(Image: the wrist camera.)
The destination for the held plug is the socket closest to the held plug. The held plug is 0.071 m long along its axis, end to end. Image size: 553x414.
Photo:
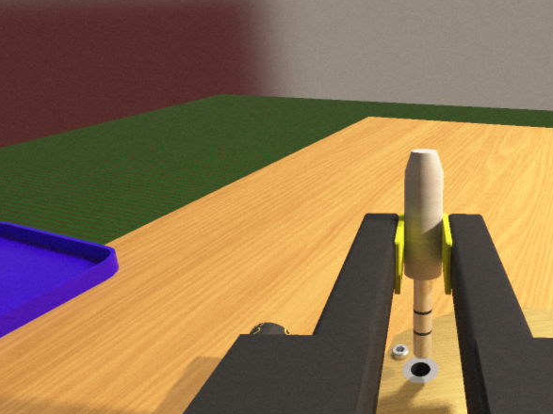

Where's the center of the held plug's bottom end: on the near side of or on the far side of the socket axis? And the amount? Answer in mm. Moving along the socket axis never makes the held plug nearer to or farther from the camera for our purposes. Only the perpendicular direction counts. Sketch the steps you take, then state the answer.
Tip at [422, 355], socket at [420, 369]
Gap along the axis ≈ 7.8 mm
Pushed straight in, it lands at [422, 373]
Its miss has a component of 4.6 px to the near side
Scale that way ≈ 2.12 px/mm
Offset = 4.6 / 2.12 = 2.2 mm
Answer: 2.2 mm to the near side
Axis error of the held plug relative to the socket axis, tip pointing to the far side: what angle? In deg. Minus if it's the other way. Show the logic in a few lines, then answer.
If it were straight, the held plug would be seen about 49° from end-on
It's seen about 58° from end-on
Its top leans 58 - 49 = 9° to the far side, so its tip points to the near side
Answer: -9
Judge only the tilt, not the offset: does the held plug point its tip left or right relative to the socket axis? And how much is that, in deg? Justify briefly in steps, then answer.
Tip at [422, 355]
50 mm back along its center line: [423, 215]
If it were straight, that would be at [417, 223]
The difference has a component of 6.1 px right
At about 3.1 px/mm, that's 6.1 / 3.1 = 2.0 mm
Its top leans asin(2.0 / 50) = 2° that way, so its tip points left
Answer: 2 deg left
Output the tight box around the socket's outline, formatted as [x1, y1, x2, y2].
[410, 362, 430, 376]
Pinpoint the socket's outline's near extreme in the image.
[420, 376]
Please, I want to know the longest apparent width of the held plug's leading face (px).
13
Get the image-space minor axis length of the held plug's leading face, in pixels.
7
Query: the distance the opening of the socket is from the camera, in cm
18.5 cm
